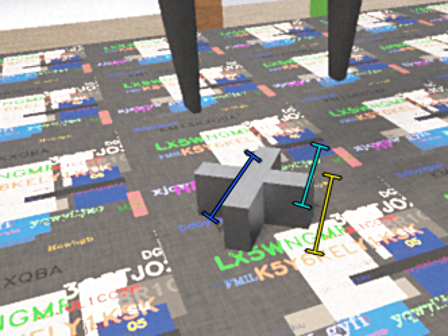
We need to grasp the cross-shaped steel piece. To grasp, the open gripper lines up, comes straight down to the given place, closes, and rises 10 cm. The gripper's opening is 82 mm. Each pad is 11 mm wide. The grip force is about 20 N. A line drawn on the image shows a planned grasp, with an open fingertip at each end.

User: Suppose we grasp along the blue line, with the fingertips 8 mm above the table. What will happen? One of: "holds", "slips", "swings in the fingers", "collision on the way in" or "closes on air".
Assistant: holds
